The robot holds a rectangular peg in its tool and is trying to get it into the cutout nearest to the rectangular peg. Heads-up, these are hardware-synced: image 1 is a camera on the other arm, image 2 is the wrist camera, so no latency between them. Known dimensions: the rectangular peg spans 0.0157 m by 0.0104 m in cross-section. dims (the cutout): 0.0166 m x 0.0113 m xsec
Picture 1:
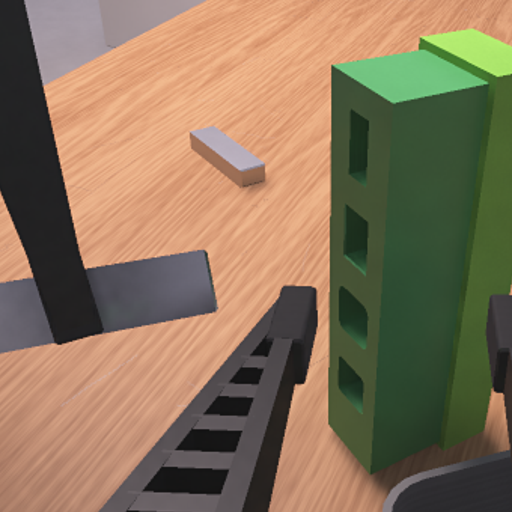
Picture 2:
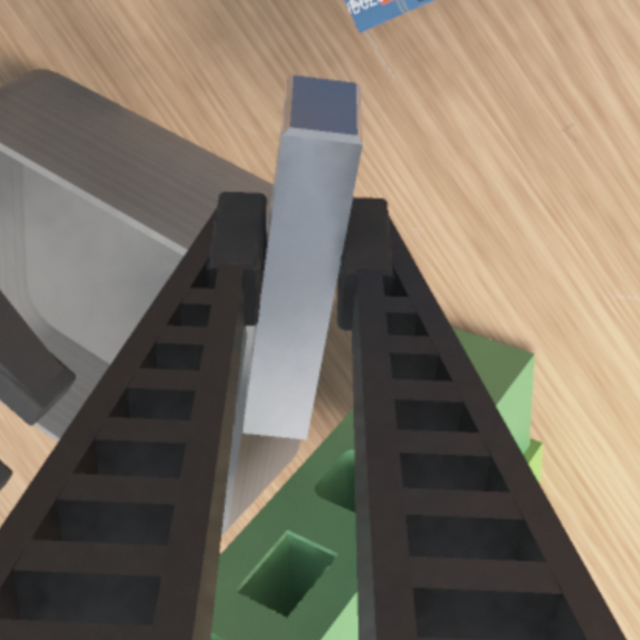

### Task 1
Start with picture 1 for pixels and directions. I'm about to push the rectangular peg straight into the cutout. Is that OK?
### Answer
Not yet. Swing the rectangular peg's rear end 7° down in the image and 11° closer to the camera, pivoting on its tip. Roll it 33° clockwise, as seen from its rear end. Shift the rectangular peg 1 mm down in the image and 1 mm closer to the camera. Then guide it straight in.

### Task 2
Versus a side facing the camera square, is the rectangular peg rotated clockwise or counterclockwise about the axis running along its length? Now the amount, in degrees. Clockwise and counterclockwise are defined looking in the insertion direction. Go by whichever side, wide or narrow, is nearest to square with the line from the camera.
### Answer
Clockwise, 2°

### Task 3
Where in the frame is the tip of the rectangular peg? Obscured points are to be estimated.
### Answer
x=210, y=279

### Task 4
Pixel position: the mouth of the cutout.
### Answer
x=355, y=239

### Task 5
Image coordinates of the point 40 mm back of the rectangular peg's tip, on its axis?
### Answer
x=40, y=310

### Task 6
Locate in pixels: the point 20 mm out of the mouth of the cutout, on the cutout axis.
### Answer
x=291, y=259

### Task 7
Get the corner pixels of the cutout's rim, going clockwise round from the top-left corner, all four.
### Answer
x=345, y=204, x=367, y=223, x=365, y=274, x=344, y=255

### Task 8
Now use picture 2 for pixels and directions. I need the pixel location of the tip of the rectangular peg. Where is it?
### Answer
x=276, y=404

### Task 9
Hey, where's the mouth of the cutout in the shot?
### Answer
x=287, y=572

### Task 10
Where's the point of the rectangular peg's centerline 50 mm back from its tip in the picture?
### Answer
x=315, y=158

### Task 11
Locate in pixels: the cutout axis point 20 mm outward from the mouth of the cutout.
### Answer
x=279, y=496

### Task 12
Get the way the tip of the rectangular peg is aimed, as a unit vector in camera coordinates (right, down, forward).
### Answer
[-0.12, 0.79, 0.60]

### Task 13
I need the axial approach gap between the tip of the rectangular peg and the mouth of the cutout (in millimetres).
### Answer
42 mm

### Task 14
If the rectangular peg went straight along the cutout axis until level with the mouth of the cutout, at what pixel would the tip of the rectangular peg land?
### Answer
x=294, y=575

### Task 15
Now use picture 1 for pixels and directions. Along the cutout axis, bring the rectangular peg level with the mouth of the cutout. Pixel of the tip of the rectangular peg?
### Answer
x=352, y=237

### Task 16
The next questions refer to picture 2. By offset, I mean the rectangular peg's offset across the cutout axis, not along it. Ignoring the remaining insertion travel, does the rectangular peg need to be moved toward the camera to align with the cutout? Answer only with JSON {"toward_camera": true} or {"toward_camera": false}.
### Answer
{"toward_camera": false}

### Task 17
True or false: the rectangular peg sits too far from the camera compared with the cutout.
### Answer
False
